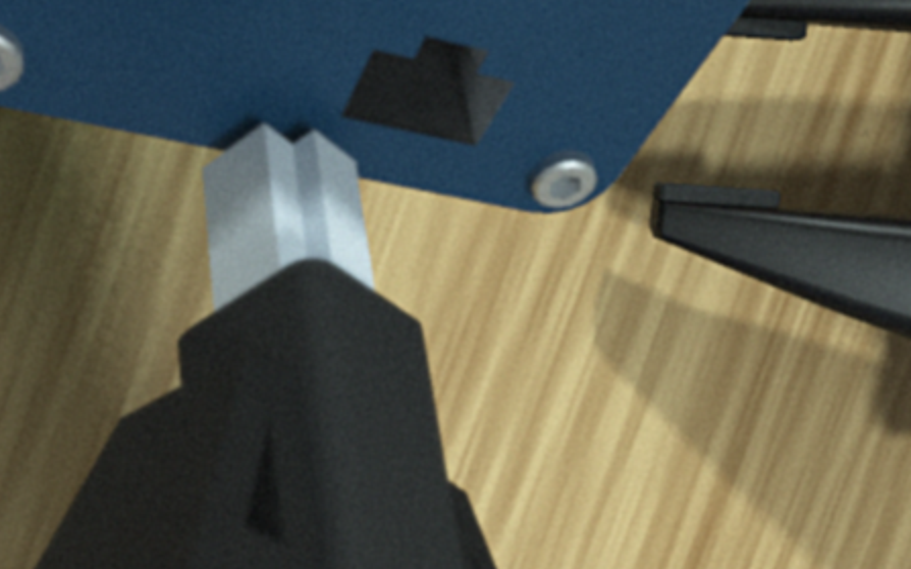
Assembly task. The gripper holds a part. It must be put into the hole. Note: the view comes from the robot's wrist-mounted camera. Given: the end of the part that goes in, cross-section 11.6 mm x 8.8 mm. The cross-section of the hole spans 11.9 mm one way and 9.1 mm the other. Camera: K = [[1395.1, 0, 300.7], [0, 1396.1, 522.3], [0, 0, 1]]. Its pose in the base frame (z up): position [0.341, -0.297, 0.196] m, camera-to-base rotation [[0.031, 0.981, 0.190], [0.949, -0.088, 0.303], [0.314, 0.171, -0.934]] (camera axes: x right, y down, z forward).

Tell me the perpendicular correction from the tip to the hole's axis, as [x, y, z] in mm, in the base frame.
[-4.1, 9.9, 7.0]
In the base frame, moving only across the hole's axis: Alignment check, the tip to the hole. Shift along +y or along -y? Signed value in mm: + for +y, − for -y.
9.9
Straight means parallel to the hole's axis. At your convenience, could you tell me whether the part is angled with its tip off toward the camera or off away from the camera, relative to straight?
Toward
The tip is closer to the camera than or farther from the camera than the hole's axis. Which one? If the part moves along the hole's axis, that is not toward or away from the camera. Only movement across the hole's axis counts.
farther
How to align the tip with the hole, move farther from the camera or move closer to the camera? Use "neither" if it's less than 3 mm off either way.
closer
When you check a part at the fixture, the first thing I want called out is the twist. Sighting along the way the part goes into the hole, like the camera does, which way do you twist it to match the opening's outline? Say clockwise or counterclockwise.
counterclockwise
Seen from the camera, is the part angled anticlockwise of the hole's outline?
No
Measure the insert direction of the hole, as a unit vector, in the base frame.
[-0.75, 0.15, -0.65]
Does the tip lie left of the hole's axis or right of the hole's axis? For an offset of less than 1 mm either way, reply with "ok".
left
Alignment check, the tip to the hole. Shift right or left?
right
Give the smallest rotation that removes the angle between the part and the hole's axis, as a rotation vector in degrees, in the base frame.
[0, -2, -1]
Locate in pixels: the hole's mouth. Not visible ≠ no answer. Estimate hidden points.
(426, 99)
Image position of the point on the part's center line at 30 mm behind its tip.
(320, 505)
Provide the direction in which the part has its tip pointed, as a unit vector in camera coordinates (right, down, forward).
[-0.10, -0.88, 0.47]
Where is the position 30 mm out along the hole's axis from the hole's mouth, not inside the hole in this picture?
(486, 416)
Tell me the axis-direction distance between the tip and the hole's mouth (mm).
1.9 mm
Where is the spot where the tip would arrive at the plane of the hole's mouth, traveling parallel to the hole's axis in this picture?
(280, 162)
